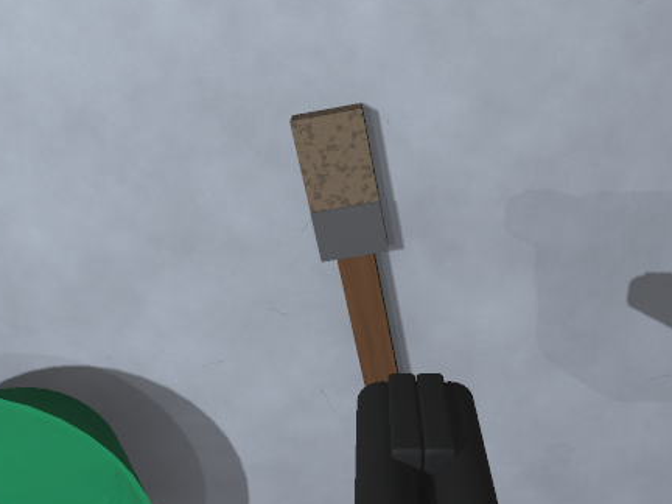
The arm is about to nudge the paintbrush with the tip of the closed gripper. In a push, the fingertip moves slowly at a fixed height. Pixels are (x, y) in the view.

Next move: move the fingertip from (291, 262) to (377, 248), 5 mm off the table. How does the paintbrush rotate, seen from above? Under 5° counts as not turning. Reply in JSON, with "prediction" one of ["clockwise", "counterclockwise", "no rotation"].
{"prediction": "clockwise"}
